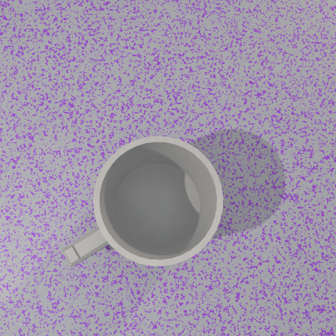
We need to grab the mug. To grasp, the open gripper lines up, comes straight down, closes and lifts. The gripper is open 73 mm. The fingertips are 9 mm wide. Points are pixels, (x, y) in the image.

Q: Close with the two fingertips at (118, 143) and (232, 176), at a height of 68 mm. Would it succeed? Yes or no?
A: No
